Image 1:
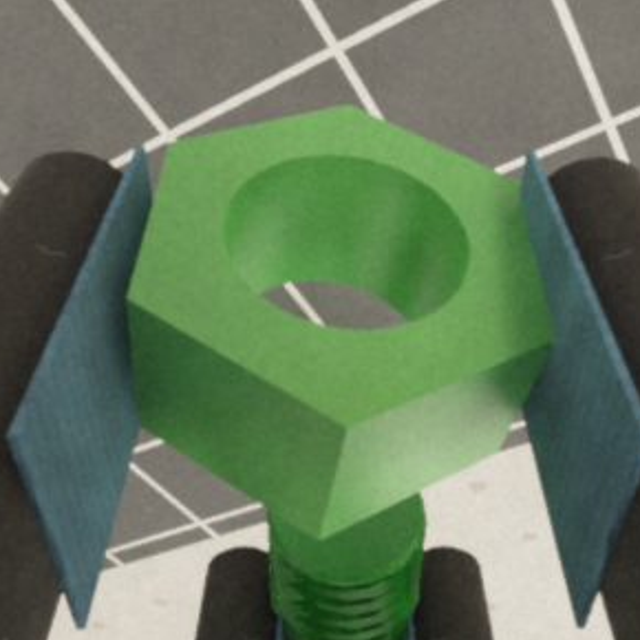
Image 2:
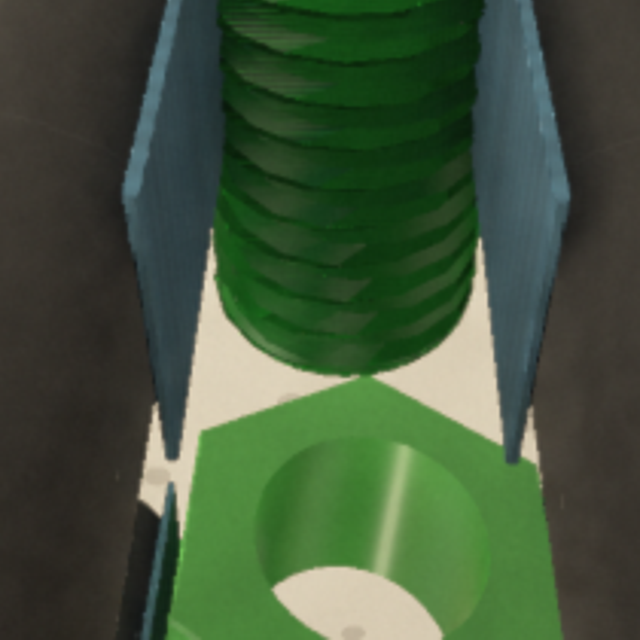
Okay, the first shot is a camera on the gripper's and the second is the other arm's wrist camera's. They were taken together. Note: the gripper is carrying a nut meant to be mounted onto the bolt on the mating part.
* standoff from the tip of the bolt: 28 mm
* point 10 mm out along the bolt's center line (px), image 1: (347, 452)
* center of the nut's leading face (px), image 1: (324, 357)
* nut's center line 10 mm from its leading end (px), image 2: (356, 615)
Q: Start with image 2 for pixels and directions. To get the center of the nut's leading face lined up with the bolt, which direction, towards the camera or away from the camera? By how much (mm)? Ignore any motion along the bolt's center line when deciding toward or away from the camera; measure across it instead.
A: away, 3 mm
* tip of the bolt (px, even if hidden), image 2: (346, 272)
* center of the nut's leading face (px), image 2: (372, 532)
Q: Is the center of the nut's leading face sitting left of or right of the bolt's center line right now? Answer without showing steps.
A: right
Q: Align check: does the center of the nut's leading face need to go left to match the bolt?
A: yes
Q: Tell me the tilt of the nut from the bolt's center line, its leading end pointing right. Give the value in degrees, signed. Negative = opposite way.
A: 6.9
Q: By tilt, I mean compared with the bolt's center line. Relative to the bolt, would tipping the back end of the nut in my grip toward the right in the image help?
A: Yes
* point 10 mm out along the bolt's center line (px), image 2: (344, 361)
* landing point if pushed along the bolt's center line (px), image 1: (324, 528)
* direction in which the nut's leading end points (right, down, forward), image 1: [-0.14, 0.71, 0.69]
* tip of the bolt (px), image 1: (346, 506)
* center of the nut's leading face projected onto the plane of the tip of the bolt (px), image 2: (381, 305)
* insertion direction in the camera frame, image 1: [-0.02, 0.81, 0.58]
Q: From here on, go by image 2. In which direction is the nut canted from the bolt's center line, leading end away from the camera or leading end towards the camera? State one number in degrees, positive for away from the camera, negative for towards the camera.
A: 9.0
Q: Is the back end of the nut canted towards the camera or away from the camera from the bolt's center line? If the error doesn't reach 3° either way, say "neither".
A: towards
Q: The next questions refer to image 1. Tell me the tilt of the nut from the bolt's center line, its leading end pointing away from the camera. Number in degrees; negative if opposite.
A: 8.8
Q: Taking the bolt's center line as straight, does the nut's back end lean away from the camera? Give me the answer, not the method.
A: no
